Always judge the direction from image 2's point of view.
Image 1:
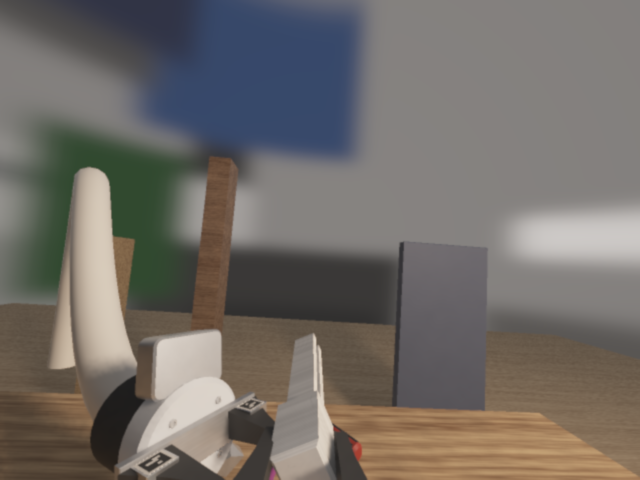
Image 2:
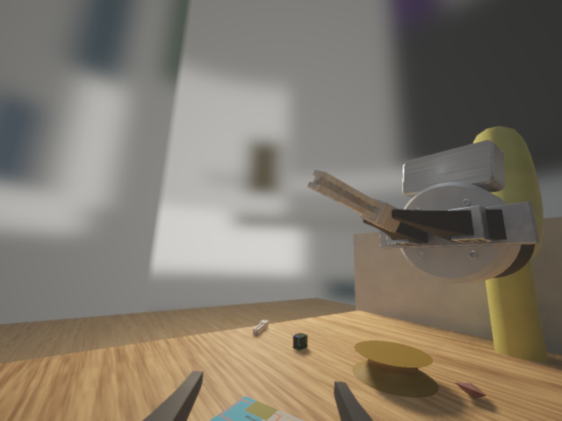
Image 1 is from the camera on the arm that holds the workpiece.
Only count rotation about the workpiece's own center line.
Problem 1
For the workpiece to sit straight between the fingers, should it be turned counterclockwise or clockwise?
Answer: Counterclockwise
